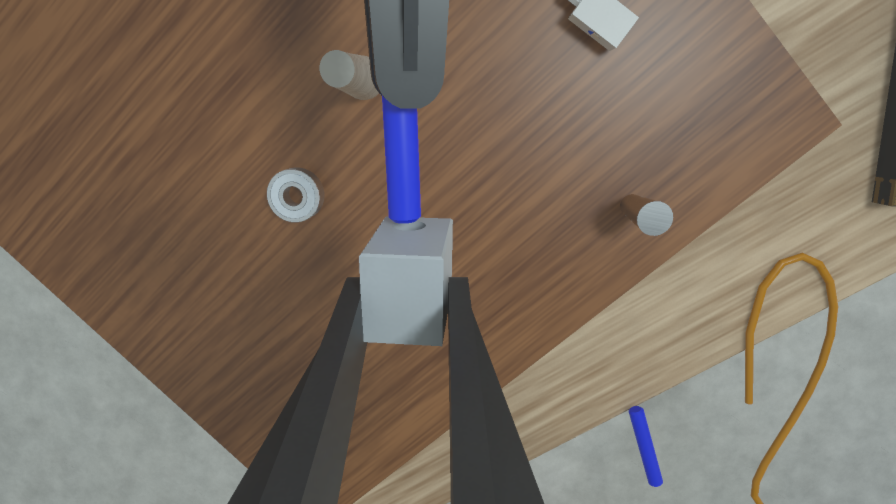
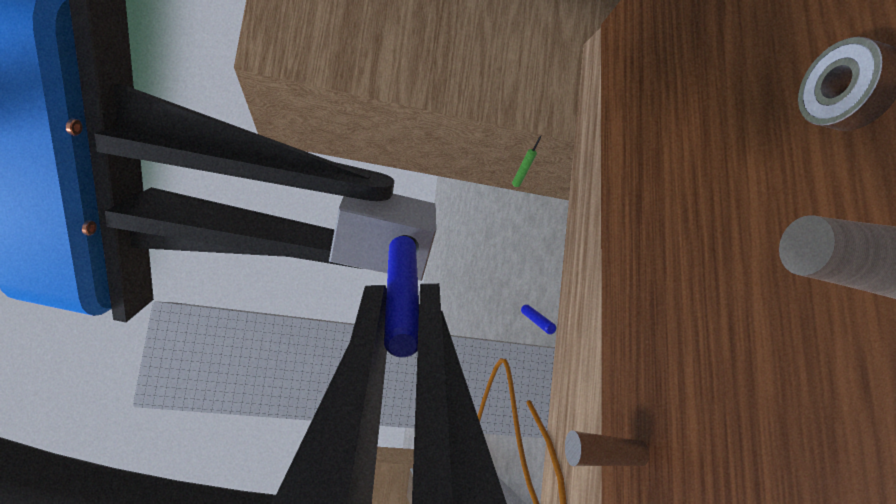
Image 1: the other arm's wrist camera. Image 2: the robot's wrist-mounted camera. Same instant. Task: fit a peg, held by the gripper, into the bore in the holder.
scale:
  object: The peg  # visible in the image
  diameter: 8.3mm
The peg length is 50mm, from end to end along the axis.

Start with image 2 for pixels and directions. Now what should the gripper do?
Tilt the peg's rear end 2° left, pivoting on its tip. Move the peg 0.8 mm right and 1.0 mm away from the camera. Then guide it straight in.
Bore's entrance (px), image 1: (409, 225)
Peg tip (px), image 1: (405, 220)
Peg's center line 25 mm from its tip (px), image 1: (400, 120)
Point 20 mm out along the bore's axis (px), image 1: (408, 148)
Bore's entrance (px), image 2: (405, 247)
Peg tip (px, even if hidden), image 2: (402, 246)
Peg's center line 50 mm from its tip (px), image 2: (402, 344)
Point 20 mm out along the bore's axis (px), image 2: (402, 280)
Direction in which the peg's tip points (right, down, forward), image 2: [-0.07, -0.44, 0.90]
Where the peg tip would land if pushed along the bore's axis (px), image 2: (402, 244)
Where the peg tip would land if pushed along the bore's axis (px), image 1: (405, 226)
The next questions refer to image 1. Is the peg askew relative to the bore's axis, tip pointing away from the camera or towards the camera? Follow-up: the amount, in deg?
Towards, 3°
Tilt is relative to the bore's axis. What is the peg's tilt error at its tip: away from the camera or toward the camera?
The tip is off by 3° toward the camera.
